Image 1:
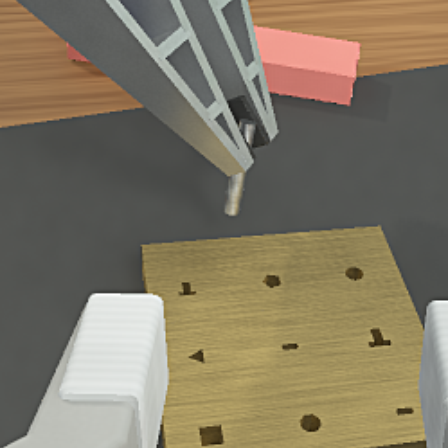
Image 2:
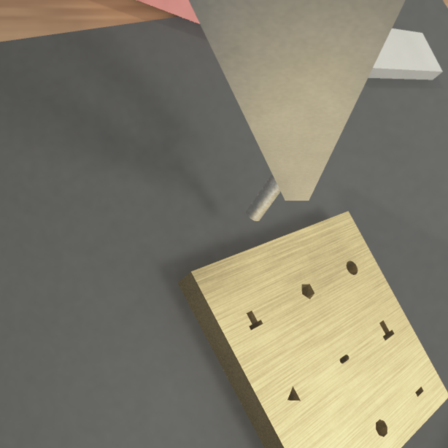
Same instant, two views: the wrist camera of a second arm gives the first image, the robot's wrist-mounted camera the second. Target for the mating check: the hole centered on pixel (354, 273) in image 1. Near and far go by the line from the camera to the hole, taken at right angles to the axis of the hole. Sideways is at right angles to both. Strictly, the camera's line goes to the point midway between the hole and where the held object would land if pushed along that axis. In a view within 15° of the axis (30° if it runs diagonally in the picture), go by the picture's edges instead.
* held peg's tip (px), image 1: [230, 211]
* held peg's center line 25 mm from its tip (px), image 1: [245, 132]
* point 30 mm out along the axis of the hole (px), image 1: [369, 191]
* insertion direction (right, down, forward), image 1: [-0.09, 0.79, 0.60]
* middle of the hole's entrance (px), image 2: [352, 267]
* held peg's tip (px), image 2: [253, 215]
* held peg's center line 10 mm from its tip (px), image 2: [270, 190]
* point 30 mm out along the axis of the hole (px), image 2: [420, 229]
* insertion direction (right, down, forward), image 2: [-0.59, 0.35, 0.72]
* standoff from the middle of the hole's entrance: 2.4 mm
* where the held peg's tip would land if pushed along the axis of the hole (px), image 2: [248, 218]
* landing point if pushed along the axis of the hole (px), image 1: [230, 217]

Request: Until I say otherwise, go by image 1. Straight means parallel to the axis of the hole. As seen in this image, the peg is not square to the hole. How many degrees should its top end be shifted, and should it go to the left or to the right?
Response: 4.9 degrees, to the left

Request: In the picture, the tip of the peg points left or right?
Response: left

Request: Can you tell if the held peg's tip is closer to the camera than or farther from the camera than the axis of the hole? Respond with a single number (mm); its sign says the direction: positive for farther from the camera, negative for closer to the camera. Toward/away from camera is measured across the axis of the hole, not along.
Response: 17.2

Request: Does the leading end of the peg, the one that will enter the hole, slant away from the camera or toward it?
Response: toward

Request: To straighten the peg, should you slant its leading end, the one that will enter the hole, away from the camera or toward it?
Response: away

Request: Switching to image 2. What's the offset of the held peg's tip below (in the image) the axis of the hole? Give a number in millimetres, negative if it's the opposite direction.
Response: -31.0
